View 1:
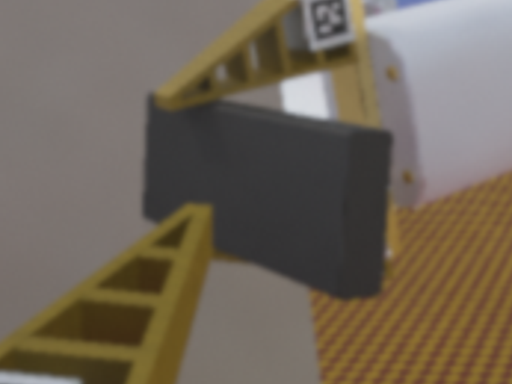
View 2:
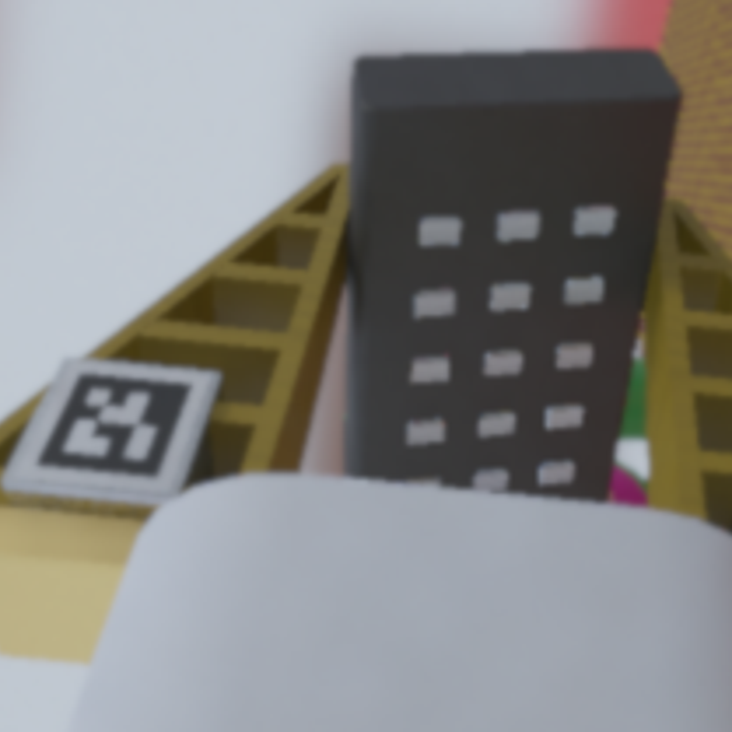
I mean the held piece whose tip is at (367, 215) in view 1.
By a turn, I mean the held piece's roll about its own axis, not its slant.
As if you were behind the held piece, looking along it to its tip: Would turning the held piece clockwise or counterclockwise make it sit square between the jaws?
Clockwise
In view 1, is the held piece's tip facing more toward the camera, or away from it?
Toward
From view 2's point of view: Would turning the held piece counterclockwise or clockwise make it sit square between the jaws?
Clockwise
